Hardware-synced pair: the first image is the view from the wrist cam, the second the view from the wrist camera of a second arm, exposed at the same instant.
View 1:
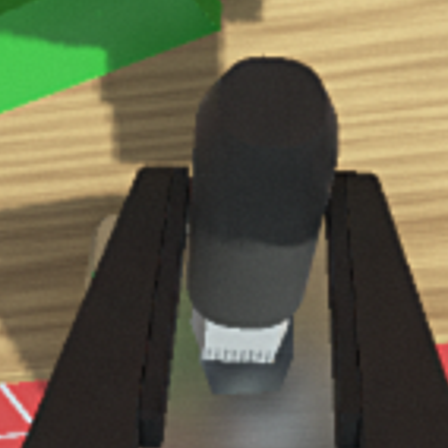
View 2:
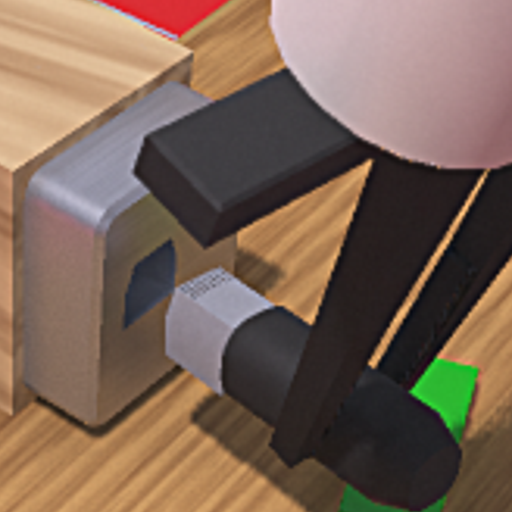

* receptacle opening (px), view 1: (247, 350)
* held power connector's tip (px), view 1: (239, 318)
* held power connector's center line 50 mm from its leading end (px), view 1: (271, 109)
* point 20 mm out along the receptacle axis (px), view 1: (226, 276)
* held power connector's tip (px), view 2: (195, 307)
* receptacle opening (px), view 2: (150, 281)
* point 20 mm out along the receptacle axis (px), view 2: (251, 339)
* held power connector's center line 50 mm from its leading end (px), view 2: (426, 472)
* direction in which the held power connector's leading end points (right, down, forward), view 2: [-0.65, -0.55, 0.53]
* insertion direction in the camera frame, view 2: [-0.78, -0.50, 0.37]
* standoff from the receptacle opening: 9.0 mm
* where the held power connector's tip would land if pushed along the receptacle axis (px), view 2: (150, 282)
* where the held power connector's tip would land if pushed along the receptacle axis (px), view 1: (247, 349)
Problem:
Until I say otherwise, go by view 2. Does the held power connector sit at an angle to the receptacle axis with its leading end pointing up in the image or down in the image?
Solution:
up
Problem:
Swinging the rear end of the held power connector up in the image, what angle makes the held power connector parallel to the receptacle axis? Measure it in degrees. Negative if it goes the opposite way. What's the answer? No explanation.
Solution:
5
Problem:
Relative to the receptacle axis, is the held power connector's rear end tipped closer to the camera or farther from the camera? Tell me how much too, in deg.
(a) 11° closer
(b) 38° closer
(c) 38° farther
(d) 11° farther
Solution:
a
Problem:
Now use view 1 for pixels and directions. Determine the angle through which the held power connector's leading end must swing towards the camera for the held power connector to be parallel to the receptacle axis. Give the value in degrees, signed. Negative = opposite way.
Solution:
8
